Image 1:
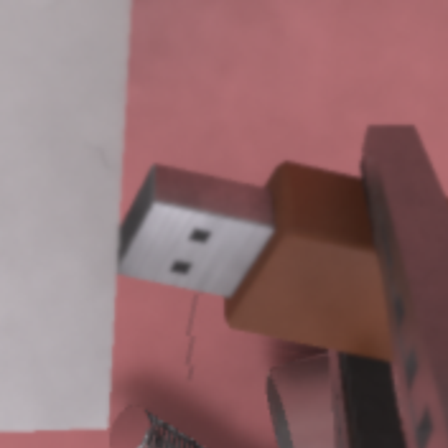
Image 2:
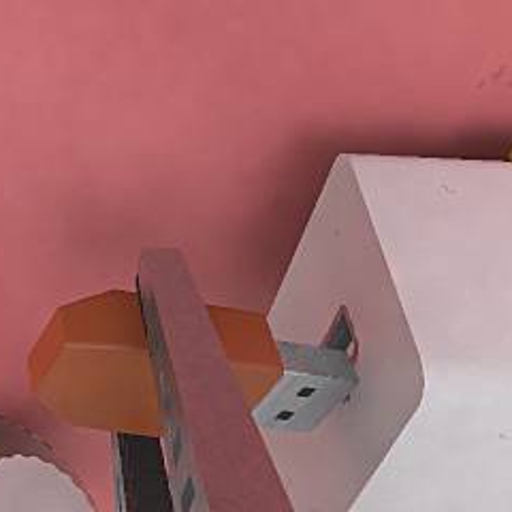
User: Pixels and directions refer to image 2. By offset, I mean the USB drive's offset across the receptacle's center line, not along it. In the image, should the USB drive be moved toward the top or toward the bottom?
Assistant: Top

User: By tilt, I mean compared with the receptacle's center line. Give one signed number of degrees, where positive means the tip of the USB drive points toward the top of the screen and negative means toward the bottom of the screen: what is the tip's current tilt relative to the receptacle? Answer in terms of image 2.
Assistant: -5

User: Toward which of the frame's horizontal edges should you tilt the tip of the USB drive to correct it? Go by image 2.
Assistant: Toward the top edge

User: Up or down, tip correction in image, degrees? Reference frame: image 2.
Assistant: Up 5°

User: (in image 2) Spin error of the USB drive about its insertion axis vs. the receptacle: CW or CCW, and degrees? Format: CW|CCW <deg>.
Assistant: CCW 3

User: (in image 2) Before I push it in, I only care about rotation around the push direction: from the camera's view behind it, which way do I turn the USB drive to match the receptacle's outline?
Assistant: Clockwise

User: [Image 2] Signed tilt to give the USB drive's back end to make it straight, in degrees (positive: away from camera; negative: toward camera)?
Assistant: +15°

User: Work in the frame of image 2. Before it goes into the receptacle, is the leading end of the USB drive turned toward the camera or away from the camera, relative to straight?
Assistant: away

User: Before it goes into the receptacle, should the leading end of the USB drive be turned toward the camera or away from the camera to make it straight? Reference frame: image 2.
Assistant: toward

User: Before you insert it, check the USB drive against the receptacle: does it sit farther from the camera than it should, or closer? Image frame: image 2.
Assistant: Closer

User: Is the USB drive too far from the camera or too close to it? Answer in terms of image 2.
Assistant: Too close to the camera, by 3.2 mm.

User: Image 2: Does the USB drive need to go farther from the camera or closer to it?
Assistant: Farther from the camera, by 3.2 mm.
